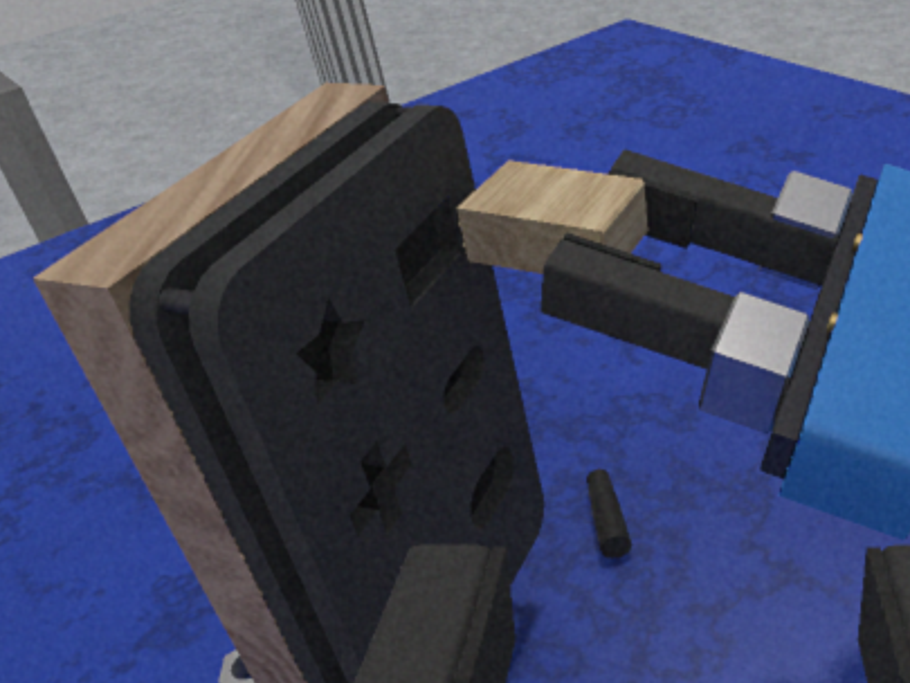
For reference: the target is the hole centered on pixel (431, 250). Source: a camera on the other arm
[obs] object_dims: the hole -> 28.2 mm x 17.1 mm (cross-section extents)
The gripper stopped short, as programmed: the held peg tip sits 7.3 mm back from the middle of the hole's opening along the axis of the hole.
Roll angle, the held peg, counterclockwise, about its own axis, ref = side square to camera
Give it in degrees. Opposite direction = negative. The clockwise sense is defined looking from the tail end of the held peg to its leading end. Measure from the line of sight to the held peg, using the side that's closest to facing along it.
34
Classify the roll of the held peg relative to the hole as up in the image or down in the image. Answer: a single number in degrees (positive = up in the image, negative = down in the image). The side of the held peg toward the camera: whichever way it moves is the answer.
-1
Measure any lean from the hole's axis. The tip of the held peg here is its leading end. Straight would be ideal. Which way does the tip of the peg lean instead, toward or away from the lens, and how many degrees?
Away from the lens, 2°
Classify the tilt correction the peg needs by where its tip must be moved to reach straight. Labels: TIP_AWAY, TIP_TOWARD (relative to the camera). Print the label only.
TIP_TOWARD
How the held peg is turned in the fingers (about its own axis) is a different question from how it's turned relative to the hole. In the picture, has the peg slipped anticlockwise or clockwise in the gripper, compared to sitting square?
clockwise
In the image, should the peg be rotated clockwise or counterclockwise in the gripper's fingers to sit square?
counterclockwise
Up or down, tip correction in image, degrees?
Down 3°
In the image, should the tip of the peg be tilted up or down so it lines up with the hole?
down
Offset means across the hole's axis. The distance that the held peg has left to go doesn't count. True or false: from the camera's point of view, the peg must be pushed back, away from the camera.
False
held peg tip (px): (486, 209)
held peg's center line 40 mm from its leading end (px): (616, 230)
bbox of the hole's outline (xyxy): [396, 197, 462, 306]
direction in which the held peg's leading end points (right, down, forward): [-0.93, -0.17, 0.31]
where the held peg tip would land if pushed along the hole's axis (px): (462, 207)
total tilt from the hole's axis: 4°
